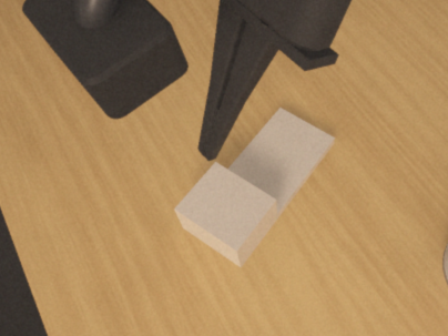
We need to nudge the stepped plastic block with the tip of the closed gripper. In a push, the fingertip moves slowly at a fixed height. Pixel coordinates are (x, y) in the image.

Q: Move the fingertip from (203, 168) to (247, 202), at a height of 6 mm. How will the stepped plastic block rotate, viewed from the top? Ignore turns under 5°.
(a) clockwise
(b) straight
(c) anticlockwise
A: b
